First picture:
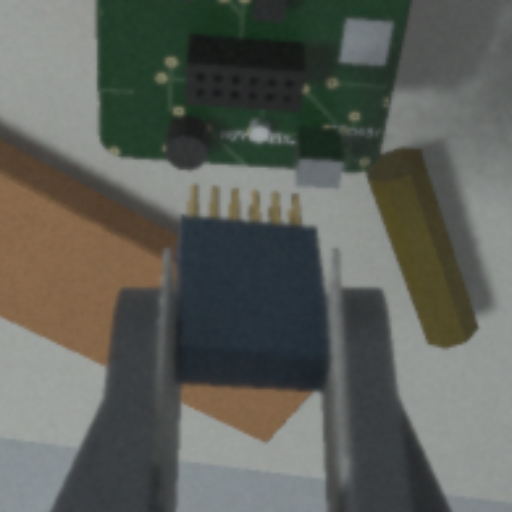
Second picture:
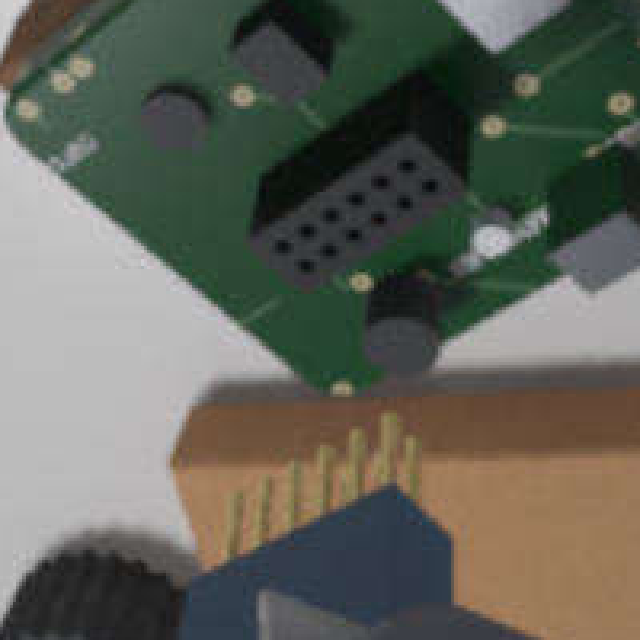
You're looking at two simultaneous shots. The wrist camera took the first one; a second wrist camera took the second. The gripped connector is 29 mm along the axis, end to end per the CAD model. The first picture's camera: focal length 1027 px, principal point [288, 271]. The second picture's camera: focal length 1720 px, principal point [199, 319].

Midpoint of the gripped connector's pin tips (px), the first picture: [243, 199]
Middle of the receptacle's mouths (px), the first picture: [244, 88]
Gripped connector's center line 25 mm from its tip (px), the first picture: [252, 345]
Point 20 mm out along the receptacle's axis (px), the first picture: [243, 172]
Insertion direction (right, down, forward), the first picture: [-0.03, -0.68, 0.73]
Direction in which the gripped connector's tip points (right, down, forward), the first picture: [-0.07, -0.69, 0.72]
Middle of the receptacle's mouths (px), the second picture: [355, 218]
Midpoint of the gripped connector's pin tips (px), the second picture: [324, 468]
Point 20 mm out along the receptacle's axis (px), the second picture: [330, 408]
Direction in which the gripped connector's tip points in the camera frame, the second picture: [0.11, -0.67, 0.73]
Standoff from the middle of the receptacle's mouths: 25.4 mm
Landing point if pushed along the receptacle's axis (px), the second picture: [355, 218]
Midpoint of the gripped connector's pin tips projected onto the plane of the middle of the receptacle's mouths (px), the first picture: [244, 89]

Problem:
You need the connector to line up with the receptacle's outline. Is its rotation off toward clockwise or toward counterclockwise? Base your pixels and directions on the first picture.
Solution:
It's off toward clockwise.

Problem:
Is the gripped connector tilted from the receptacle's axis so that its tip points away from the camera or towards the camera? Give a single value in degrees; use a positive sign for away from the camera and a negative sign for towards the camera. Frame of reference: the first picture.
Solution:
-0.9

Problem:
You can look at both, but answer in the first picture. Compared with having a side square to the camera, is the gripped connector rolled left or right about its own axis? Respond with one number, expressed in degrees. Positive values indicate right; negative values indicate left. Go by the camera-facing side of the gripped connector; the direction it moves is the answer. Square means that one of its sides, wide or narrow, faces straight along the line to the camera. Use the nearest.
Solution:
+11.1

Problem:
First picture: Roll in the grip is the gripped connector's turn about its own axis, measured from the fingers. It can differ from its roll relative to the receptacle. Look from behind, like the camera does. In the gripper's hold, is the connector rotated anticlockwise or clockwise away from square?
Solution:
It's rotated clockwise by 8.7 degrees.

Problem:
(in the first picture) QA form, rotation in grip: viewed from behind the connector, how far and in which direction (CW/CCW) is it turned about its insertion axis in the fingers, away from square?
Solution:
8.7° CW

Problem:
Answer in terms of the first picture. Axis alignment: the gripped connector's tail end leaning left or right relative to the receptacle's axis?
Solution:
Right

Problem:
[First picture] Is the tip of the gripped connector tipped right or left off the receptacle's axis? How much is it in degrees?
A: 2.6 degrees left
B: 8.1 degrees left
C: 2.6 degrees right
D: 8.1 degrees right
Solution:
A

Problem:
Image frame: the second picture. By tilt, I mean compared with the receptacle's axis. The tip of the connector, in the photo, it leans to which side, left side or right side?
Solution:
left

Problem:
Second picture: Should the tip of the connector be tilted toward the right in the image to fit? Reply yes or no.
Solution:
yes
